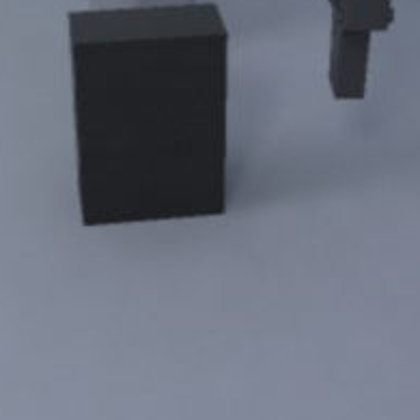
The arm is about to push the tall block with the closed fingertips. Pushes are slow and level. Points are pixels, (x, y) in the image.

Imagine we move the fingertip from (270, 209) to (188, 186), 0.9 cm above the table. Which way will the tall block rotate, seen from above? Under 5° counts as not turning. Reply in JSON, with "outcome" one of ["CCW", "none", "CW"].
{"outcome": "CCW"}
